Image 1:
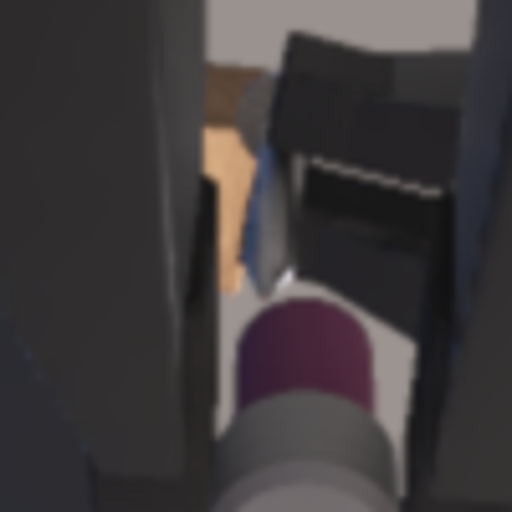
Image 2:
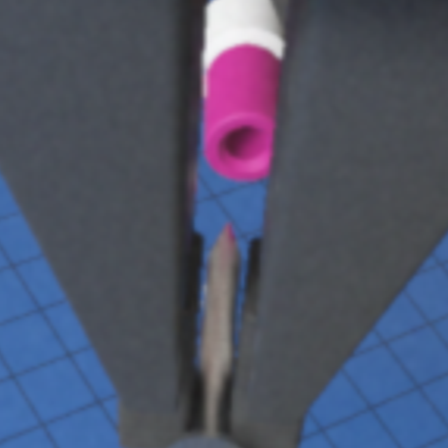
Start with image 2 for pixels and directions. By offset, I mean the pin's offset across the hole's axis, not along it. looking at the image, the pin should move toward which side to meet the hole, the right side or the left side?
the right side
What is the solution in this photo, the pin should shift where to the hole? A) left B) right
B
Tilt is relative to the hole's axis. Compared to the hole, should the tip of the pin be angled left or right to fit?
Left.
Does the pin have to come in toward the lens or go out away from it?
in
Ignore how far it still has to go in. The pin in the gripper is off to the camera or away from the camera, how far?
Away from the camera, 3 mm.
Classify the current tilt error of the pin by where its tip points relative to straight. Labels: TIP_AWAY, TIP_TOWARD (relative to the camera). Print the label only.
TIP_AWAY
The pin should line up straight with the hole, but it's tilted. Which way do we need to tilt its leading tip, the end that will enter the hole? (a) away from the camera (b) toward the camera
b
